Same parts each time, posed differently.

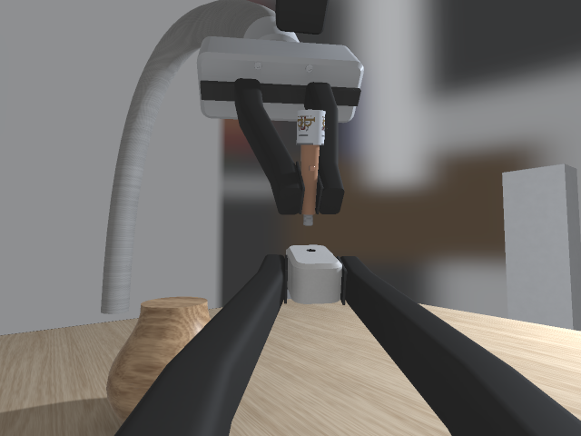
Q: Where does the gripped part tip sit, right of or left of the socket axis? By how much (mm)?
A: left, 1.8 mm
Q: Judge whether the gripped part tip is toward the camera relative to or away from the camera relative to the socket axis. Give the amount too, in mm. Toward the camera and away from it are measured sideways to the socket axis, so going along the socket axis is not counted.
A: toward, 0.4 mm
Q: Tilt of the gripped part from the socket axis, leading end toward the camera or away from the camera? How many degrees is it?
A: away, 1°

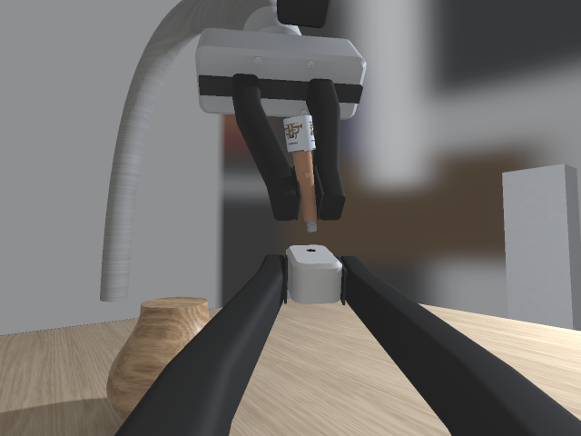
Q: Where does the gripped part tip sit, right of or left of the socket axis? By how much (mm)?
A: right, 0.2 mm
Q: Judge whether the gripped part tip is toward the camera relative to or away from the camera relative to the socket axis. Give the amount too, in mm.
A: toward, 2.1 mm
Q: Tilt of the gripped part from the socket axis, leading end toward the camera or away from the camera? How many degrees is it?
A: away, 3°

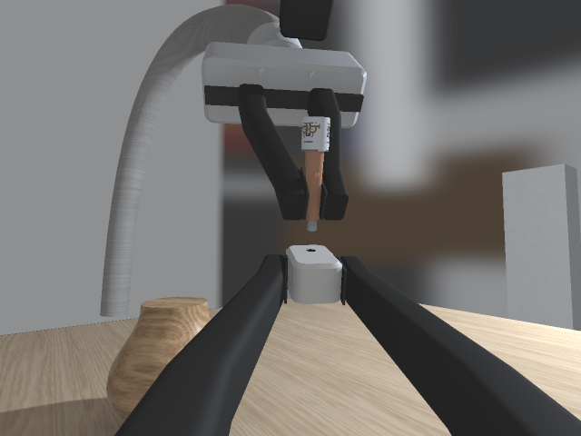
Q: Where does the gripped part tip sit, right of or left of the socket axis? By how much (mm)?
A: 0.0 mm
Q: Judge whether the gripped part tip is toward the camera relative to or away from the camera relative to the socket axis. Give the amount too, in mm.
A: 0.0 mm
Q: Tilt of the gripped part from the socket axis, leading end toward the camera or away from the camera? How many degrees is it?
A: 0°

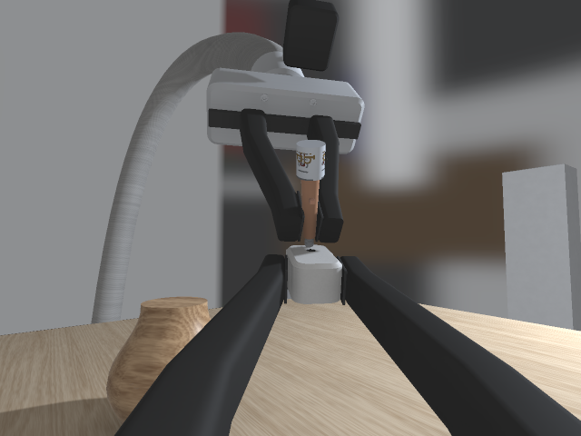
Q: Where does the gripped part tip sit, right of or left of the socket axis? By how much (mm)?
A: left, 1.0 mm
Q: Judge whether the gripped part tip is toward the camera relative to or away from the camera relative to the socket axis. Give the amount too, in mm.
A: away, 6.2 mm
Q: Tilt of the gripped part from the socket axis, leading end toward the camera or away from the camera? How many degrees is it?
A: away, 18°

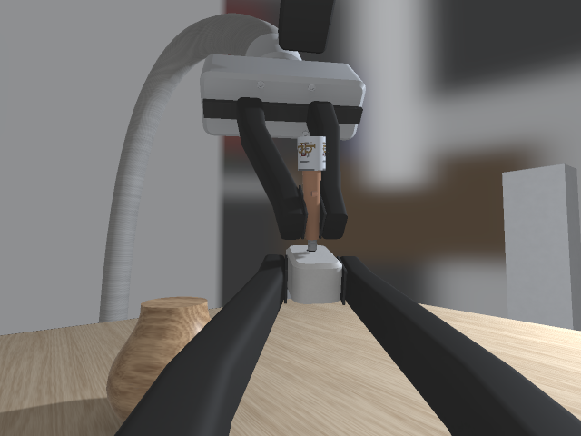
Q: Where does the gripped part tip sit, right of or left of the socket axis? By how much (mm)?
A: right, 0.5 mm
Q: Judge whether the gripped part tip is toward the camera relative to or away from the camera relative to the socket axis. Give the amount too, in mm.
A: toward, 3.0 mm
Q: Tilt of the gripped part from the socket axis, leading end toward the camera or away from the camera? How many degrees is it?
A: toward, 1°

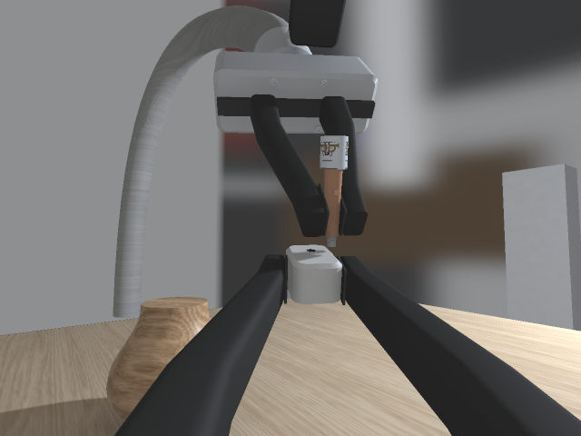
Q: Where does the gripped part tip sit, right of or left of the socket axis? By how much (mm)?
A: right, 8.9 mm
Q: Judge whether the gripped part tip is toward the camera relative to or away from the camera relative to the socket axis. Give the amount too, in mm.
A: away, 1.9 mm
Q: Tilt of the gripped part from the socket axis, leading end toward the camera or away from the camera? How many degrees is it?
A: away, 1°

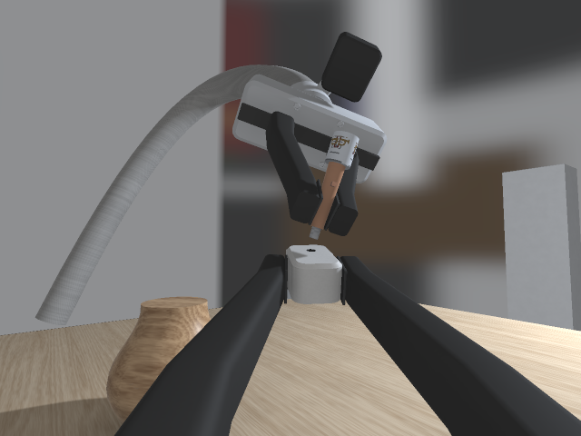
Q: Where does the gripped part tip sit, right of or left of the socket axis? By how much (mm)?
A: right, 0.7 mm
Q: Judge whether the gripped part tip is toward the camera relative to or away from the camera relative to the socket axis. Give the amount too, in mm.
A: toward, 1.3 mm
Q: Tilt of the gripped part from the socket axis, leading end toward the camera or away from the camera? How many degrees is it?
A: toward, 14°

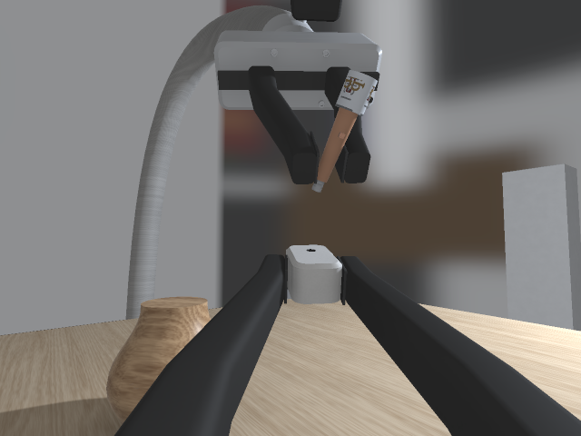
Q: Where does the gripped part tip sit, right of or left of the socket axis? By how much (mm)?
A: right, 1.1 mm
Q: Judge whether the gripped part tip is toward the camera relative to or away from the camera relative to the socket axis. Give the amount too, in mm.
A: toward, 2.9 mm
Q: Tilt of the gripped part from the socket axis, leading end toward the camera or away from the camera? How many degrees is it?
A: away, 7°
